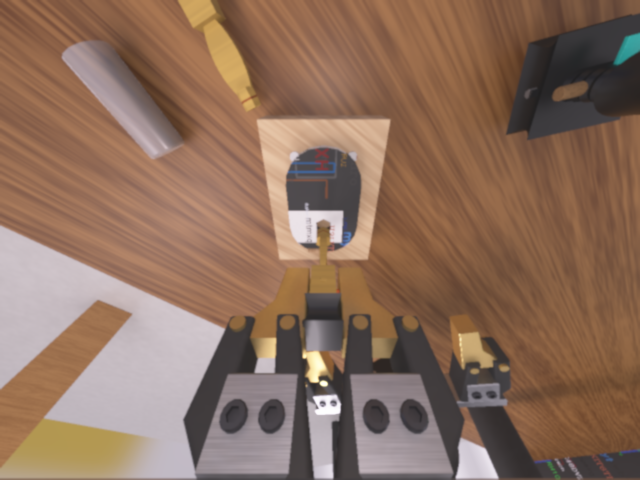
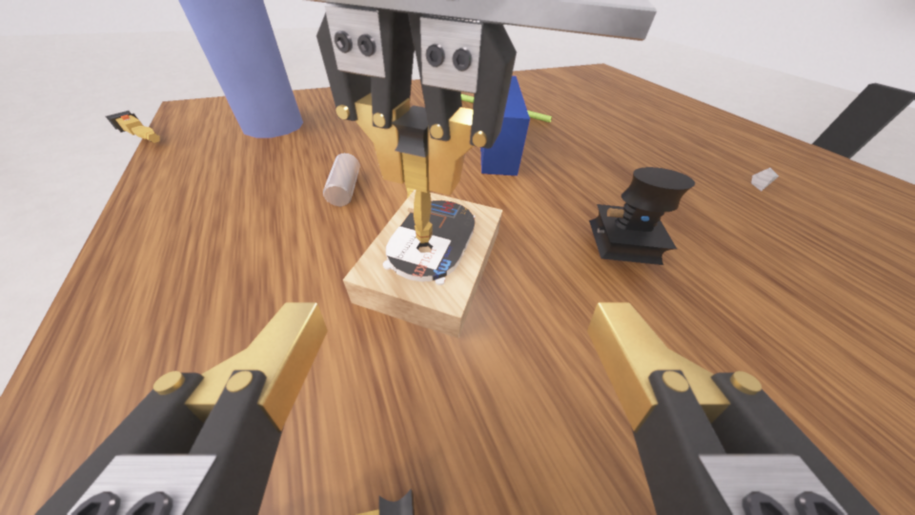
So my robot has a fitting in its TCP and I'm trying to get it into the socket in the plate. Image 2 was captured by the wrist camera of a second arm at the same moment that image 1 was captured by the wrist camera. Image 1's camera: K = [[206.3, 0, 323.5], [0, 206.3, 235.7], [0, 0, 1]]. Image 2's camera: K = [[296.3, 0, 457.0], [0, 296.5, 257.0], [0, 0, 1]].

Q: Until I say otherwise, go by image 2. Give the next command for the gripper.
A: It's lined up and straight, so guide it straight in.
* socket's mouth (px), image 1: (323, 226)
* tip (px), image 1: (323, 232)
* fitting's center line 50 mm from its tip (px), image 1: (323, 308)
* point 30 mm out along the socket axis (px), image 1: (323, 259)
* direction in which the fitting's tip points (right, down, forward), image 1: [0.00, -0.57, 0.82]
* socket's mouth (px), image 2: (424, 247)
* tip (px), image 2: (424, 237)
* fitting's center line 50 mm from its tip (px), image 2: (419, 145)
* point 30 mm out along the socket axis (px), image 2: (422, 201)
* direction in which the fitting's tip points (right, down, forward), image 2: [-0.05, 0.68, 0.73]
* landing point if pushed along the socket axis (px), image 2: (424, 247)
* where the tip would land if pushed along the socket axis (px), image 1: (323, 226)
